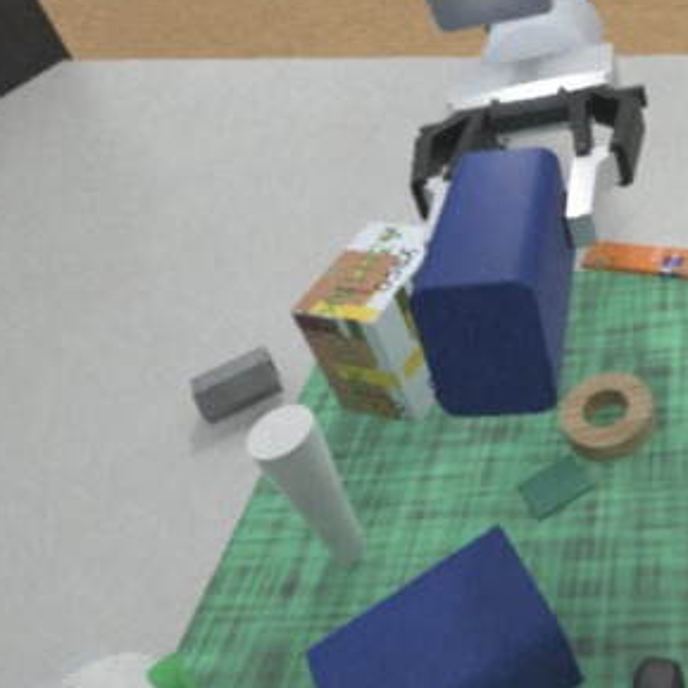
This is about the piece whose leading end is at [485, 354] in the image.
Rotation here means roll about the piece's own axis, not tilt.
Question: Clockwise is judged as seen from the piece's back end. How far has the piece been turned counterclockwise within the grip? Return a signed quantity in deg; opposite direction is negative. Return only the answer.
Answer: 4.6
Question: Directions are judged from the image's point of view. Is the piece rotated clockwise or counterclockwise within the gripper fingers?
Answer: clockwise
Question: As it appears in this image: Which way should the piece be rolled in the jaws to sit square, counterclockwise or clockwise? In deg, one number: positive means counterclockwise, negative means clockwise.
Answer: 4.6
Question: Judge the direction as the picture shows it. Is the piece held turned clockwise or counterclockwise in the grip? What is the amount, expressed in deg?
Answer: clockwise, 4.6°
